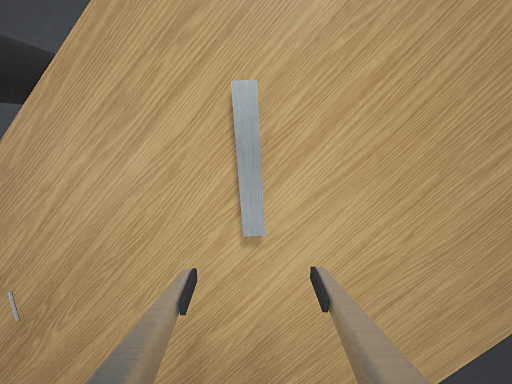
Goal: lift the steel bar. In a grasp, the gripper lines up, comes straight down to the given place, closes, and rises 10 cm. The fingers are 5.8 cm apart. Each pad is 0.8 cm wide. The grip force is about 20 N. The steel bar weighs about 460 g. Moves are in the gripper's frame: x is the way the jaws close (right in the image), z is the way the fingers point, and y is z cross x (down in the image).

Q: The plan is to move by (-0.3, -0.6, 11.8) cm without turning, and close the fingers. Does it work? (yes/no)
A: yes
